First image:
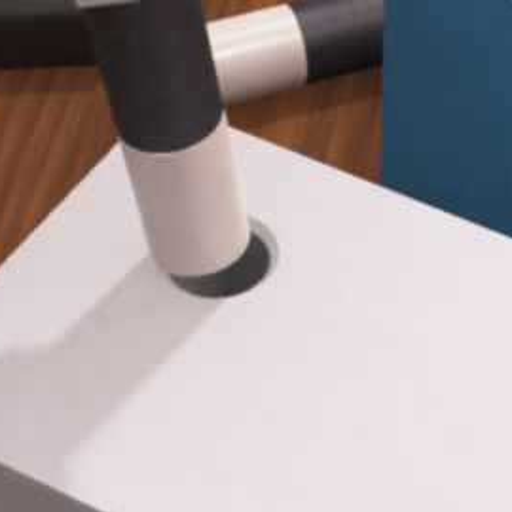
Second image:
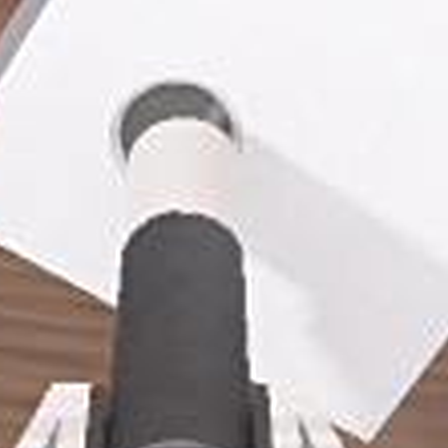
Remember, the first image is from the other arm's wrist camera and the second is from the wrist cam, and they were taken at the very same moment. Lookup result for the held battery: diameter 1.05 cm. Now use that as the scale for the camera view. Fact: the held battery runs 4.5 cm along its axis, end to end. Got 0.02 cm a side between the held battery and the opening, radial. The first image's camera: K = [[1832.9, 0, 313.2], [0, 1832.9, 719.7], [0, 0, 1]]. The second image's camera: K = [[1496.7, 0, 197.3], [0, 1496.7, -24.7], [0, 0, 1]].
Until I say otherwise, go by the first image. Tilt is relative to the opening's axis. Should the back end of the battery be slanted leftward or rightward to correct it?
It should be slanted rightward.
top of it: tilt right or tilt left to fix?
right
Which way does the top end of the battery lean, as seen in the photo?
Left
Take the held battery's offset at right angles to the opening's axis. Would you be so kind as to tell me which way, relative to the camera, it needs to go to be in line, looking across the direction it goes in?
Away from the camera
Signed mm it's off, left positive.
1.7 mm
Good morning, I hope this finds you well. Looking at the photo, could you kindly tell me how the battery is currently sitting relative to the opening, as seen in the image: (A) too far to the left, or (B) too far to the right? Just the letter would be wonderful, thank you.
A
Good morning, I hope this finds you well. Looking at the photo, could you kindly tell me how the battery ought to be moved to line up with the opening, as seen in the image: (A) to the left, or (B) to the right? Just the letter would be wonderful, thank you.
B
